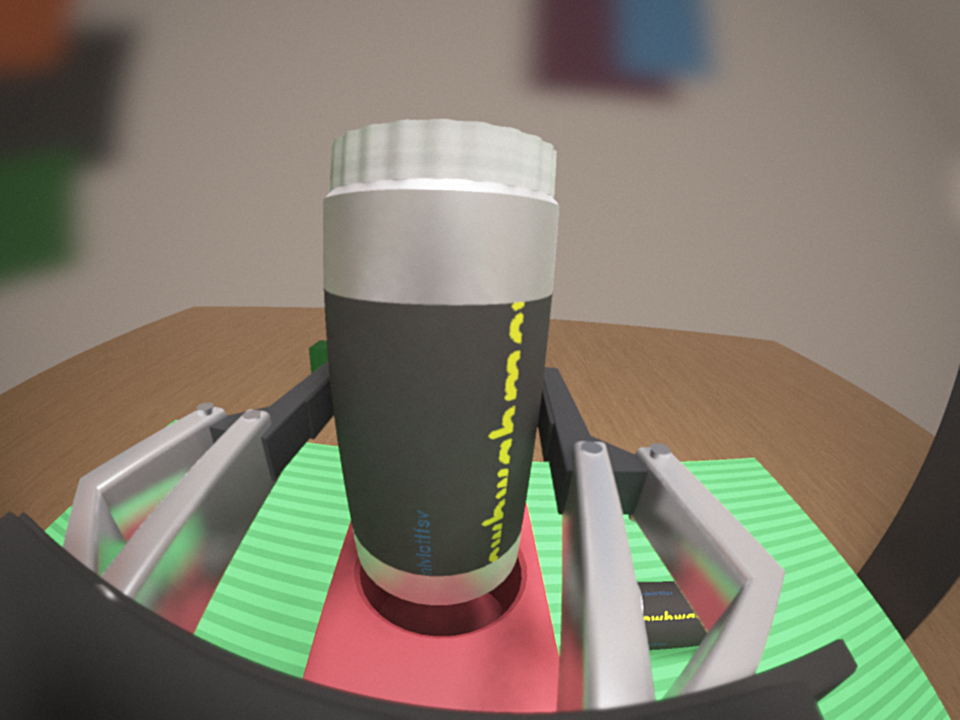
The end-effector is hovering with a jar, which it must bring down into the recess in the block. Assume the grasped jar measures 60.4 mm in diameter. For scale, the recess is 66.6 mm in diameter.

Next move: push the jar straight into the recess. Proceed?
Yes. It's lined up and straight, so slide it straight in.
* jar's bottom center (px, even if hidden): (437, 543)
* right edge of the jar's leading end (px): (511, 541)
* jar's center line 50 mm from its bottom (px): (436, 432)
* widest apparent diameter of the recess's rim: 163 px
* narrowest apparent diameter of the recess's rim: 121 px
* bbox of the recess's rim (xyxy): [359, 512, 522, 633]
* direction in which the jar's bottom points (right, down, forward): [-0.05, 0.94, 0.33]
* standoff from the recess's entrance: 15.6 mm
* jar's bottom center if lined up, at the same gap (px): (440, 540)
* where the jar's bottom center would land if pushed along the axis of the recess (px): (438, 568)
